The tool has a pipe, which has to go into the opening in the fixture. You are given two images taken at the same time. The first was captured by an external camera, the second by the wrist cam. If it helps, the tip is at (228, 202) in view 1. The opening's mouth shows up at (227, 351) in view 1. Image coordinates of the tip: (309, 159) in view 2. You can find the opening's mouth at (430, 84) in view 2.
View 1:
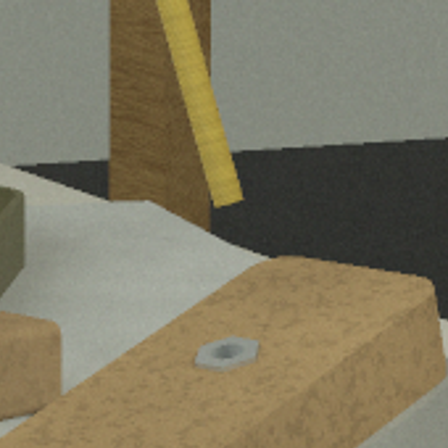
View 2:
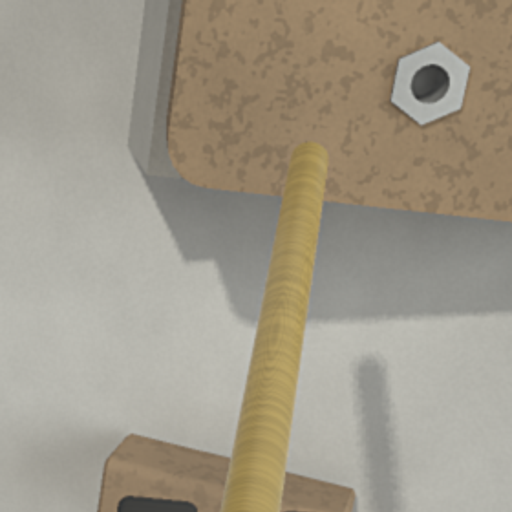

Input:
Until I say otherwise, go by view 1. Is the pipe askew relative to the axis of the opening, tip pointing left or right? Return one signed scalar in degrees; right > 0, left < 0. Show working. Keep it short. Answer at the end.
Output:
Tip at (228, 202)
30 mm back along its center line: (187, 56)
If it were straight, that would be at (202, 62)
The difference has a component of 13.2 px left
At about 5.06 px/mm, that's 13.2 / 5.06 = 2.6 mm
Its rear end leans asin(2.6 / 30) = 5° that way, so its tip points right
=> 5
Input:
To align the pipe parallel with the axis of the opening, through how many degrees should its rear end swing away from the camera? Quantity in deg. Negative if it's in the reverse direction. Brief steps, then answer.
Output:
If it were straight, the pipe would be seen about 68° from end-on
It's seen about 84° from end-on
Its rear end leans 84 - 68 = 16° farther from the camera, so its tip points closer to the camera
=> -16
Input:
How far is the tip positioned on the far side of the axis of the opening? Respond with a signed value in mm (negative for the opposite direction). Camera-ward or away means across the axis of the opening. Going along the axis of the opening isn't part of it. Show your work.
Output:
View 1: tip at (228, 202), opening at (227, 351)
View 2: tip at (309, 159), opening at (430, 84)
Let g be the gap along the axis, d the offset away from view 1's camera, and s the offset to the right in view 1
s ≈ 5.9 mm
In view 1 it looks 29.3 mm out along the axis: 0.91 g + 0.42 d = 29.3
In view 2 it looks 18.6 mm across the axis (down is positive): 0.89 d - 0.45 s = 18.6
Solving: g = 21.2 mm, d = 23.9 mm
=> 23.9
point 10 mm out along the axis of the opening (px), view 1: (218, 306)
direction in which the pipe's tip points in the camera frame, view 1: [0.25, 0.93, 0.27]
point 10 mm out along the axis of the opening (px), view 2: (443, 91)
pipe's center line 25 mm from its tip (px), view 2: (297, 229)
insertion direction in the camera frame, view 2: [0.07, -0.39, 0.92]
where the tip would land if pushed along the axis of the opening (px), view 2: (294, 138)
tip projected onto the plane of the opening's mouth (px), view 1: (246, 298)
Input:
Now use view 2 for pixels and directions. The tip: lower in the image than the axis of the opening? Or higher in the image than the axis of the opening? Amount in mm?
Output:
9.5 mm lower
